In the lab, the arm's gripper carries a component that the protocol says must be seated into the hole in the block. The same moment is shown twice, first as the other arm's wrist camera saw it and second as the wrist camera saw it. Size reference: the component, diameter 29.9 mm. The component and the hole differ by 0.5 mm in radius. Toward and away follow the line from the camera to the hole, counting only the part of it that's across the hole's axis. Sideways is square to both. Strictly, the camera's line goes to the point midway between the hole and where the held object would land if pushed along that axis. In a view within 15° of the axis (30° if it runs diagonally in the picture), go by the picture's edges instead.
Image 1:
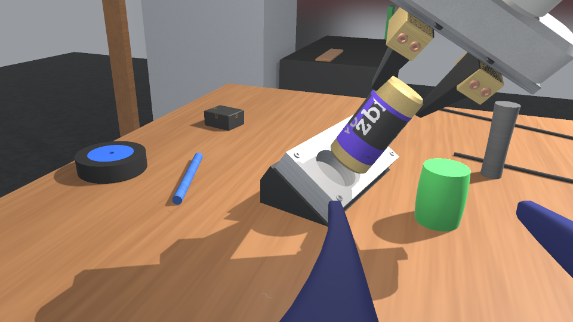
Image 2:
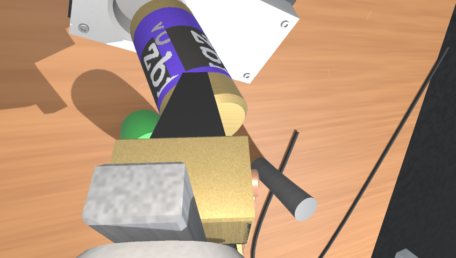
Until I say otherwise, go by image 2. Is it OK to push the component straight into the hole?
No. Tilt the component's tail end 13 deg to the left, pivoting on its leading end. Shift the component 5.6 mm to the left and 3.5 mm nearer to the camera. Then push it straight in.
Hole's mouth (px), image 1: (337, 165)
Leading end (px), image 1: (347, 160)
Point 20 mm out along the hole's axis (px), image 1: (355, 146)
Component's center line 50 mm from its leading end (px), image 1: (394, 100)
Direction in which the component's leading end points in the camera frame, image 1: [-0.54, 0.74, 0.41]
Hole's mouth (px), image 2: (149, 14)
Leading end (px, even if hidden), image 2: (162, 27)
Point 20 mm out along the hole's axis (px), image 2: (150, 42)
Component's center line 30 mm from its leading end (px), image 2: (183, 70)
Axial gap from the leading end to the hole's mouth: 4.1 mm
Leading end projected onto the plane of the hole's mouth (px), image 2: (162, 21)
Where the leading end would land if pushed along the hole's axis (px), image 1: (343, 164)
